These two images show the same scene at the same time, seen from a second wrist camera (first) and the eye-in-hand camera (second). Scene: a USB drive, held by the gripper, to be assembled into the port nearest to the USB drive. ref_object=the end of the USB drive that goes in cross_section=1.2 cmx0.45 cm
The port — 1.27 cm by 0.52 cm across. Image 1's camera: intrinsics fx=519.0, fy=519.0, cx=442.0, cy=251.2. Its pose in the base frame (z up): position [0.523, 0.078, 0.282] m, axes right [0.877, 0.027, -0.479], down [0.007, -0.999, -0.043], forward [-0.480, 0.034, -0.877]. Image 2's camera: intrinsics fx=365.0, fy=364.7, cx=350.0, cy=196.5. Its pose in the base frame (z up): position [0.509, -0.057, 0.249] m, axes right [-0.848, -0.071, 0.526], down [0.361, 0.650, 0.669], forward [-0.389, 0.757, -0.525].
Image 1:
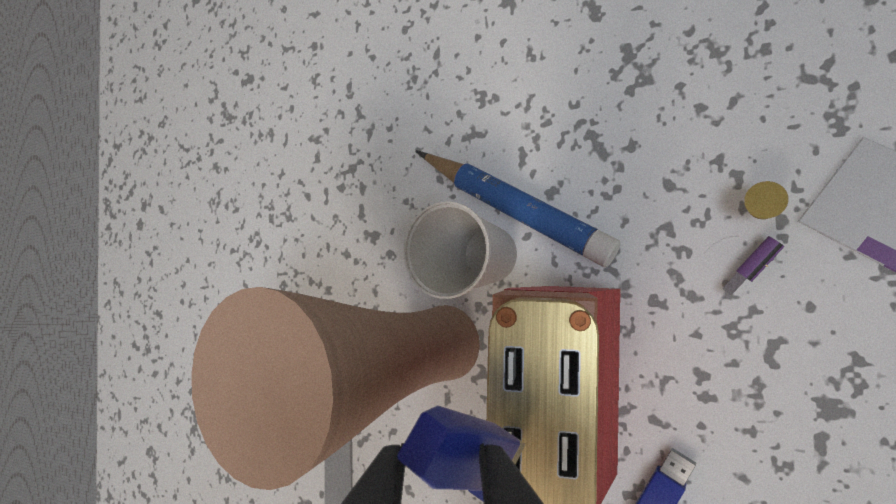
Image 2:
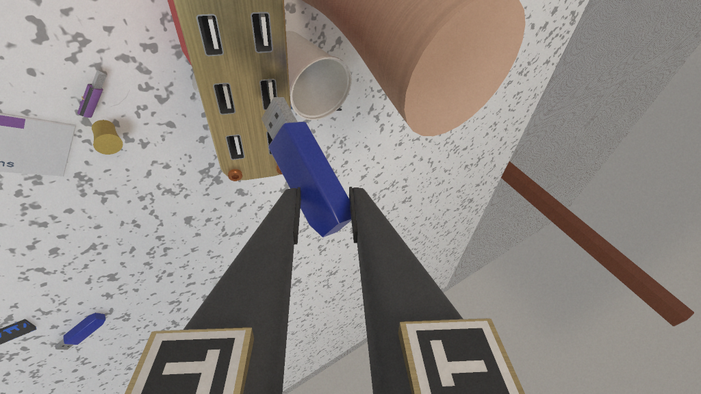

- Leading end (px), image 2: (272,107)
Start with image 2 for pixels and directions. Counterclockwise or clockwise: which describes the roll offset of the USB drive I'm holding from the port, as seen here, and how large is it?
Clockwise, 25°.
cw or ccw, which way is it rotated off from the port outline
cw
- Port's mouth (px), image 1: (511,449)
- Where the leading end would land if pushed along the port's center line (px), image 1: (511,449)
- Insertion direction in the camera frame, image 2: [-0.26, -0.74, 0.61]
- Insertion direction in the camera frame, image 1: [0.21, 0.04, 0.98]
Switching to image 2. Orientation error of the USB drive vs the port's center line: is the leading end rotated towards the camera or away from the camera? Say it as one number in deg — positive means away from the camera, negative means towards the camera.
-22
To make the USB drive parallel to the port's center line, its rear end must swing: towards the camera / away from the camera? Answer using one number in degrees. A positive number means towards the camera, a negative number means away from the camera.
22
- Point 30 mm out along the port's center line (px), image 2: (280,147)
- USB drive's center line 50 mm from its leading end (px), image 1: (424,444)
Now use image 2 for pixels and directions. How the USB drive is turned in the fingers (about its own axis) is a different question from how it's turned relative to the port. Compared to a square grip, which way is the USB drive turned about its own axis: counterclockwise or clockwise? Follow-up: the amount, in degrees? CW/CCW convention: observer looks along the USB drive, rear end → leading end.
Clockwise, 34 degrees
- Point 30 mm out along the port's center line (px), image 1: (502,490)
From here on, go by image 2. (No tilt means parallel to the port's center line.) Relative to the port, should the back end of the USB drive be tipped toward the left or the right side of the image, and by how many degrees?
Toward the left side, 14 degrees
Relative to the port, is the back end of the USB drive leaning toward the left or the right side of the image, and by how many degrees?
Toward the right side, 14 degrees
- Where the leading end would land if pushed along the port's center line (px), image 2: (269,95)
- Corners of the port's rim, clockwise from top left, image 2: (260,80), (274,79), (277,108), (264,109)
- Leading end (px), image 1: (509,458)
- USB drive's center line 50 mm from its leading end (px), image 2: (336,225)
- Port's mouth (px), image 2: (269,95)
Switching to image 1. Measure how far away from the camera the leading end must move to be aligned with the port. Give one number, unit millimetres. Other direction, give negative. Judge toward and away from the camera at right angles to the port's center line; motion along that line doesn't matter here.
0.0
